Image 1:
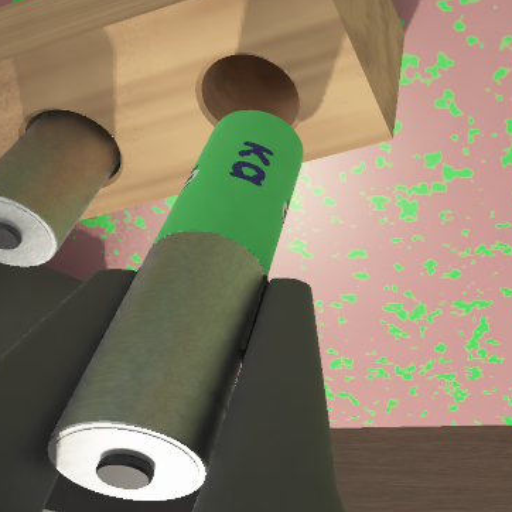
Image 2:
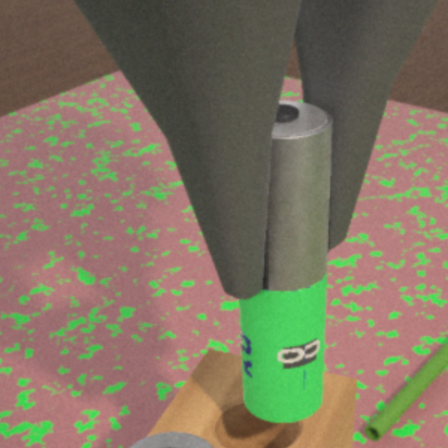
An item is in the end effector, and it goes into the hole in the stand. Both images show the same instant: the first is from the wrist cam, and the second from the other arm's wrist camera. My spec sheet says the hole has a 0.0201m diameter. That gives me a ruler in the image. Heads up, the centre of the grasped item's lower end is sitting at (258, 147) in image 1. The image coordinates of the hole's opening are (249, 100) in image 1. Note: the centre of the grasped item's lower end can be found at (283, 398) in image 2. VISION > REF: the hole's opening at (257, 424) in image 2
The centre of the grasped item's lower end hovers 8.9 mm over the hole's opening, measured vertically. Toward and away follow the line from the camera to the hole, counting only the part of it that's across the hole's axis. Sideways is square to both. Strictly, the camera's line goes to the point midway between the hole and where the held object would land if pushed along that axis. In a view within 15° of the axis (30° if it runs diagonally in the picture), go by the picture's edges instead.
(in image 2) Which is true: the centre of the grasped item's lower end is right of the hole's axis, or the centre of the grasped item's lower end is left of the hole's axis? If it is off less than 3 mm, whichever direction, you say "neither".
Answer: Right
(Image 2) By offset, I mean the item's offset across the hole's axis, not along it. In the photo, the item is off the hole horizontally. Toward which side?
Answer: The right side
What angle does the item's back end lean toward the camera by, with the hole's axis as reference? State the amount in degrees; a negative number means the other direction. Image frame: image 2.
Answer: 0
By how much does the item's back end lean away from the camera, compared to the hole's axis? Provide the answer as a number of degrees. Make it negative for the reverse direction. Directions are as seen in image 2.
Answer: 0
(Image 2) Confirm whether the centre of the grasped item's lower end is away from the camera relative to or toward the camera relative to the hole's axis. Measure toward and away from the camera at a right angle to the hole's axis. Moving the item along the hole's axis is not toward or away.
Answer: Toward
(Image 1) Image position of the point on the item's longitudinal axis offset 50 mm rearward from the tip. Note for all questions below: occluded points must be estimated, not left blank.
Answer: (171, 358)
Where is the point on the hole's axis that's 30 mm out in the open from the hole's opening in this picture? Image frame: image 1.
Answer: (205, 192)
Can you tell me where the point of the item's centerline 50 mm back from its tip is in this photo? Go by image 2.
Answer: (282, 195)
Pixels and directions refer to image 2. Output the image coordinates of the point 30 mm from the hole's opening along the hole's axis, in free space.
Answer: (253, 319)
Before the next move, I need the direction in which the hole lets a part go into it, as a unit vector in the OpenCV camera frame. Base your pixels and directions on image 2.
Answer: [-0.01, 0.76, 0.65]
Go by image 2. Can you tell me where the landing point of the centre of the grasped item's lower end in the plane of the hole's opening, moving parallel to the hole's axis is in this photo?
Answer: (283, 427)
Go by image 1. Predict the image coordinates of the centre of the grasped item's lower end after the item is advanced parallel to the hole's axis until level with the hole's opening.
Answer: (268, 123)
